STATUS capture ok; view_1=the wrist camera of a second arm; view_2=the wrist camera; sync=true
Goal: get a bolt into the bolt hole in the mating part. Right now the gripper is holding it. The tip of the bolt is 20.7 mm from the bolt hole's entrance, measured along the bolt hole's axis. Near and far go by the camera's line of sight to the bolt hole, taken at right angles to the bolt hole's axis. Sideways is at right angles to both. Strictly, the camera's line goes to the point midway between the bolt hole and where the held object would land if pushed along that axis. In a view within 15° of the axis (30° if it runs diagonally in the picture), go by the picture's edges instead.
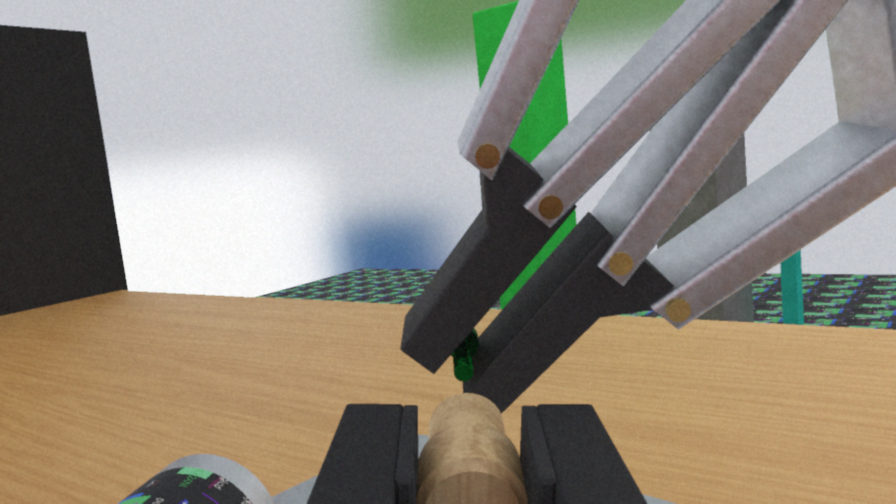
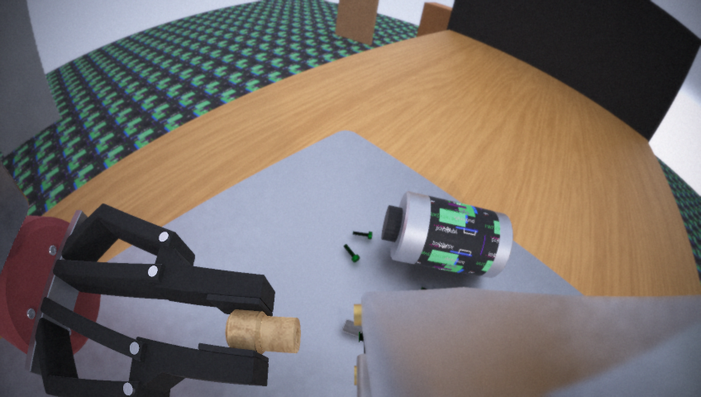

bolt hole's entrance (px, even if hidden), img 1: (466, 426)
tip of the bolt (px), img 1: (463, 373)
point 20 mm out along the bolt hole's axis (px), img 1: (462, 375)
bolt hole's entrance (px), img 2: (297, 335)
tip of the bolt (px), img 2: (358, 336)
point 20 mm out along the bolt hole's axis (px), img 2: (356, 336)
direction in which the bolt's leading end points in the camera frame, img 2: [-1.00, 0.01, 0.01]
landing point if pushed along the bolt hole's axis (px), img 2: (297, 335)
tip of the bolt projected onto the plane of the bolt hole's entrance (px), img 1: (467, 425)
